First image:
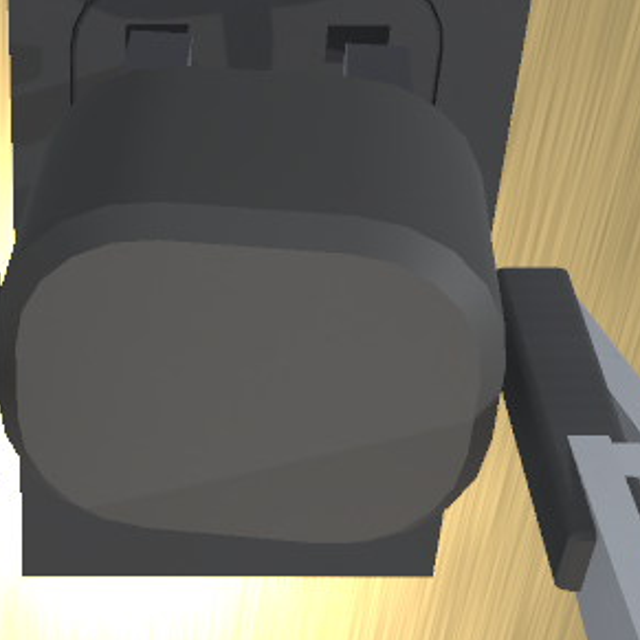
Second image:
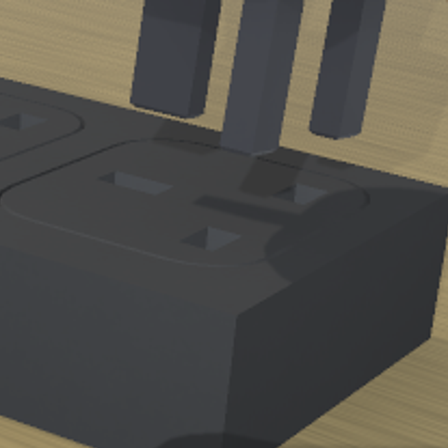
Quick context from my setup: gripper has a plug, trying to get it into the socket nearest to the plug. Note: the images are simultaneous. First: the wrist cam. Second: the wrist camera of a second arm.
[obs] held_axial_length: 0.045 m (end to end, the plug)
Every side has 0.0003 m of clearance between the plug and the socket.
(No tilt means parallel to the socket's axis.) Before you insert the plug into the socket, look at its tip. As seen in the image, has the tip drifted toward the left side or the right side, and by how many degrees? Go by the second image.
The left side, 3 degrees
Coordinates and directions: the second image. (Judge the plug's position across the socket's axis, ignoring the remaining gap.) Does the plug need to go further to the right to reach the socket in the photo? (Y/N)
N
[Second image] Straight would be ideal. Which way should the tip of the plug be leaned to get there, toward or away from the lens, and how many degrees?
Away from the lens, 6°
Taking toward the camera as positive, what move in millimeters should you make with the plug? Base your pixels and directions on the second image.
-1.7 mm
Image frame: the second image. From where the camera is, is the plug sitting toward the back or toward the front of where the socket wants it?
front
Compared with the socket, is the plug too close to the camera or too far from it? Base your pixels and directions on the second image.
Too close
